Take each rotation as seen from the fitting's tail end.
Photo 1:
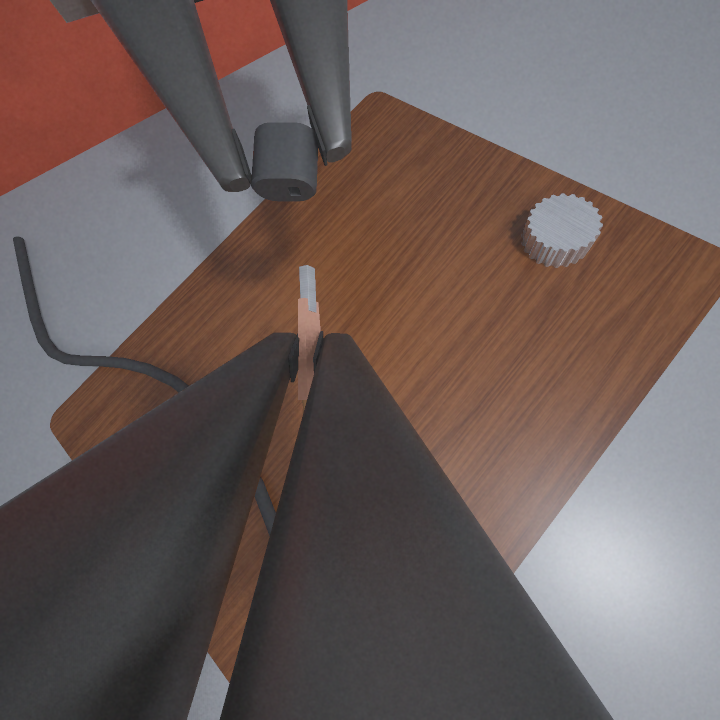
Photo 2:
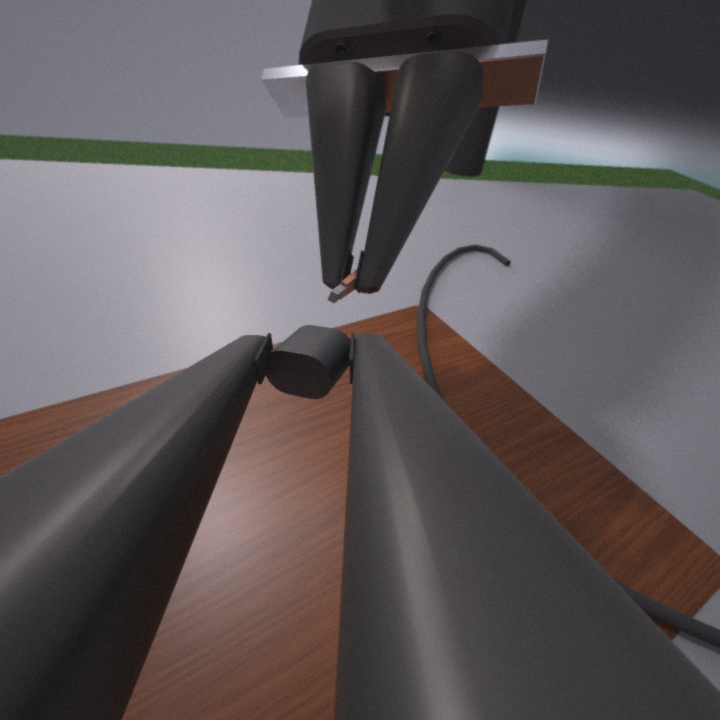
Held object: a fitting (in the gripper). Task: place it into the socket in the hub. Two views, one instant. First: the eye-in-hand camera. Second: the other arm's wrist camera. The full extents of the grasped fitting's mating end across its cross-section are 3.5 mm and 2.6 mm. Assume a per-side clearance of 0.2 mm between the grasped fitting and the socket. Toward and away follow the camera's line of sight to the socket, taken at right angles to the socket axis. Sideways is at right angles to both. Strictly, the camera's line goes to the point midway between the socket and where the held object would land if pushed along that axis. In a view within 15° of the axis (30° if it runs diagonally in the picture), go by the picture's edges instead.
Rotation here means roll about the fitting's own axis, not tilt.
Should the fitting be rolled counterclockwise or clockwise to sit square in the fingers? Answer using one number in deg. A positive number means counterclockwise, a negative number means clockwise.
-24.5
